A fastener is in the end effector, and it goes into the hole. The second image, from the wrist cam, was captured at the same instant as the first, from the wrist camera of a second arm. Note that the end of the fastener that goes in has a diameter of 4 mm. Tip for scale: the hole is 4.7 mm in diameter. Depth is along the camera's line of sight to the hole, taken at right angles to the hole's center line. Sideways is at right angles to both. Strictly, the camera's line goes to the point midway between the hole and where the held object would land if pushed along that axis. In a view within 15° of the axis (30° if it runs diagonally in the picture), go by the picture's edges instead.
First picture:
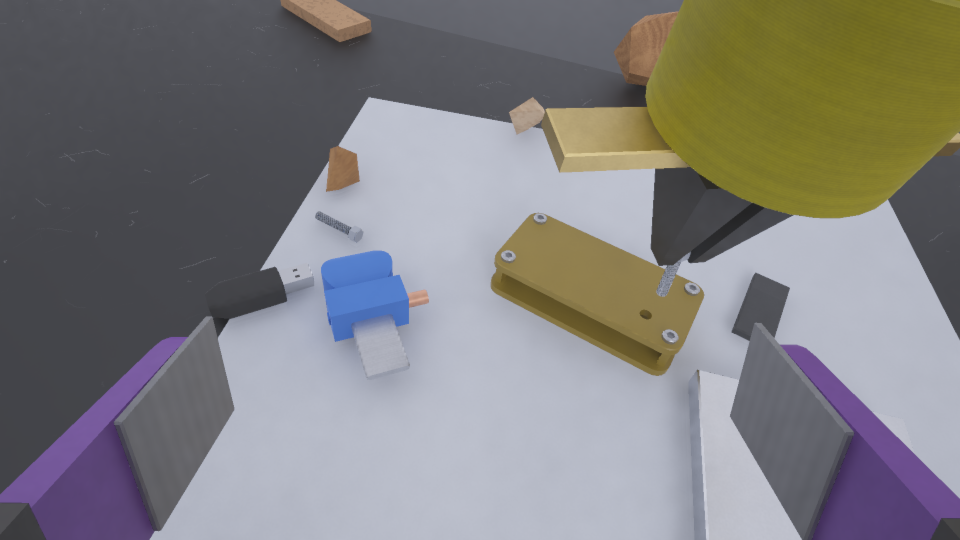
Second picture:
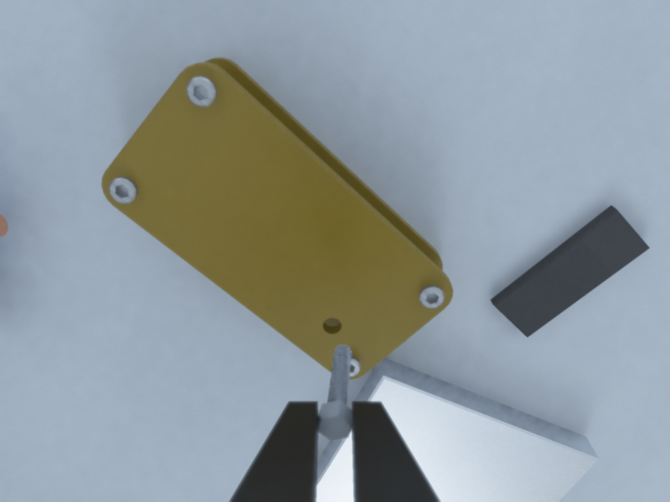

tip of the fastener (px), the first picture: (661, 292)
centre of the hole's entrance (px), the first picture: (645, 314)
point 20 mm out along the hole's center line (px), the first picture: (663, 279)
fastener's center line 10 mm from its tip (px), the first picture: (669, 274)
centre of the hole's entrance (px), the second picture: (332, 326)
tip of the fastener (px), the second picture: (343, 351)
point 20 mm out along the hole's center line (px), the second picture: (330, 377)
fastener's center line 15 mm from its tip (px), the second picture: (337, 396)
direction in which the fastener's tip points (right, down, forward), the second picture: [0.08, -0.42, 0.91]
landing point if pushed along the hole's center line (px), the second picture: (343, 323)
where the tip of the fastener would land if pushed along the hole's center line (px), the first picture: (651, 312)
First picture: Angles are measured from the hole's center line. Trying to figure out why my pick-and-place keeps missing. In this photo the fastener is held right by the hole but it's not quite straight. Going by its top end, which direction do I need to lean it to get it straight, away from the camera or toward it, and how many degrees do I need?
Away from the camera, 3°
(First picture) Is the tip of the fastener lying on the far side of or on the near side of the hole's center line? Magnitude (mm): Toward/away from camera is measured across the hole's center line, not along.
far side, 2 mm
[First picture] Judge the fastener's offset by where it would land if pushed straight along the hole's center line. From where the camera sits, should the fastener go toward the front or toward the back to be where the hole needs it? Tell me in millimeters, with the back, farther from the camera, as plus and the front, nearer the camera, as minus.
-2 mm
